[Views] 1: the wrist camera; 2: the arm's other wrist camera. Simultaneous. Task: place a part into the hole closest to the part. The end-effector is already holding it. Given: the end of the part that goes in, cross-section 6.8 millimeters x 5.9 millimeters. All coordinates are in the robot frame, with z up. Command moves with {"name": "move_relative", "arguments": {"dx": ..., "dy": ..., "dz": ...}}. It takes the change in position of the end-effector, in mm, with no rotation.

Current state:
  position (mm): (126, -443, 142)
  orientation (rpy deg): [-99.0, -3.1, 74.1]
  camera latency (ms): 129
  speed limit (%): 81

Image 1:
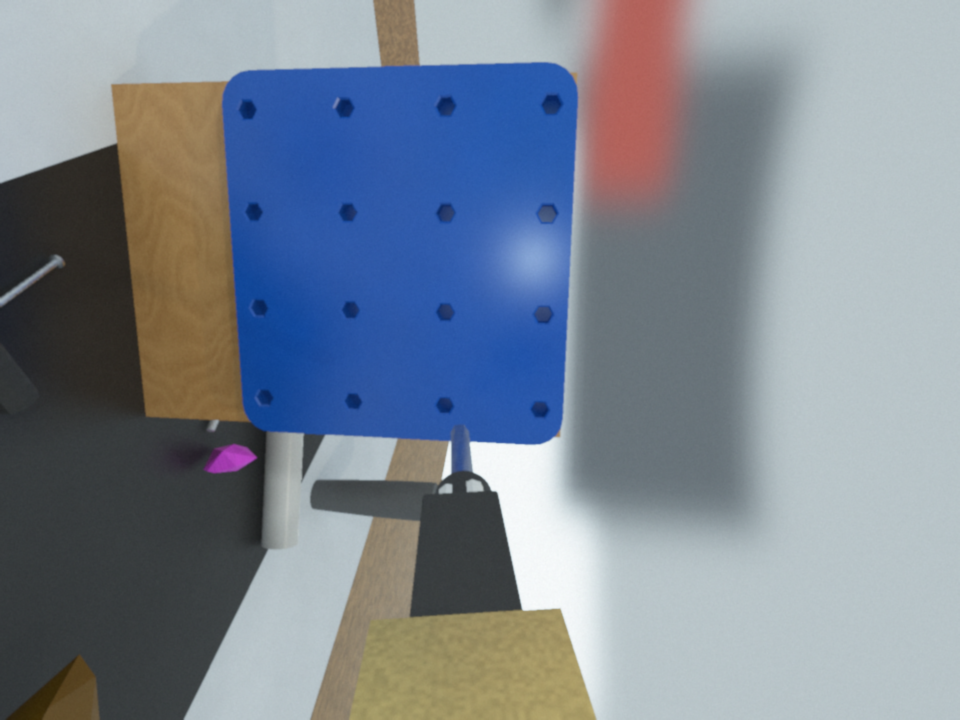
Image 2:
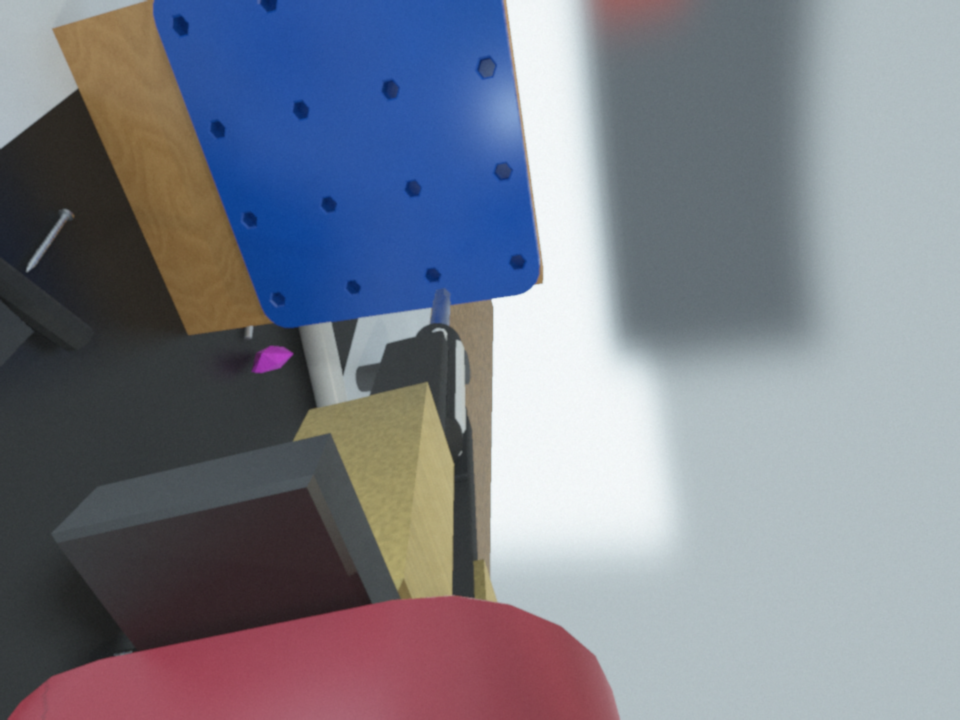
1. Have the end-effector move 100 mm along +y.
{"name": "move_relative", "arguments": {"dx": 0, "dy": 100, "dz": 0}}
